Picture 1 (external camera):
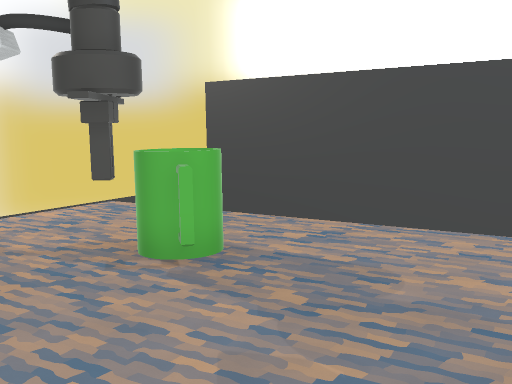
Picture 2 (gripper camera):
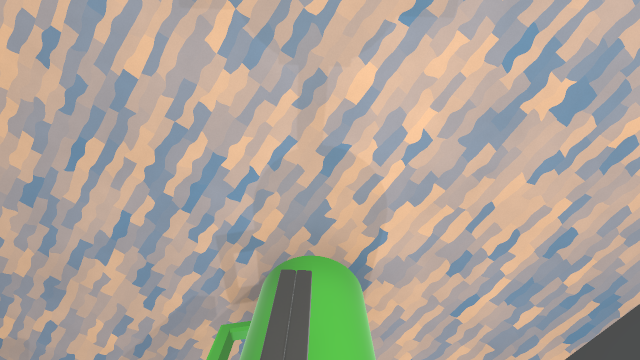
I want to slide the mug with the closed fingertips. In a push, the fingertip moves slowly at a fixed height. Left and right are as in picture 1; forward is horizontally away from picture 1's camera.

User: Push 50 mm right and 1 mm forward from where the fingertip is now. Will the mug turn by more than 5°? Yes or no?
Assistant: No
